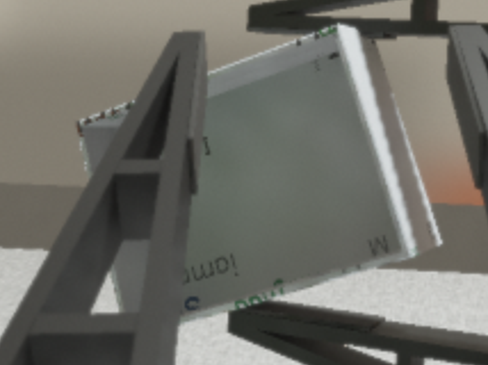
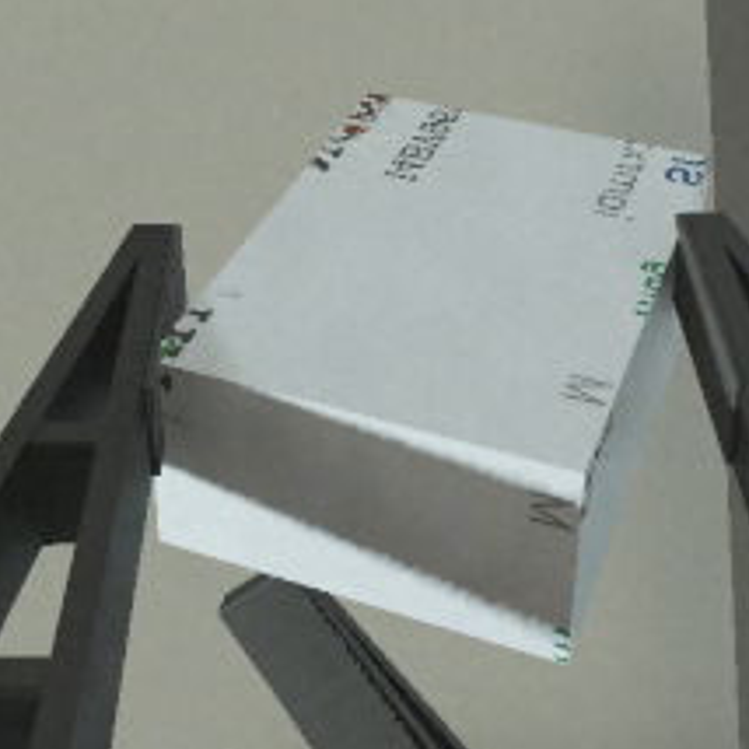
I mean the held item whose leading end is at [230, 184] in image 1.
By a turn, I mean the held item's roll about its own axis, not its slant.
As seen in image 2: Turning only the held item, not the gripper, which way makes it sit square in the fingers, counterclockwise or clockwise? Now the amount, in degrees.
22° counterclockwise
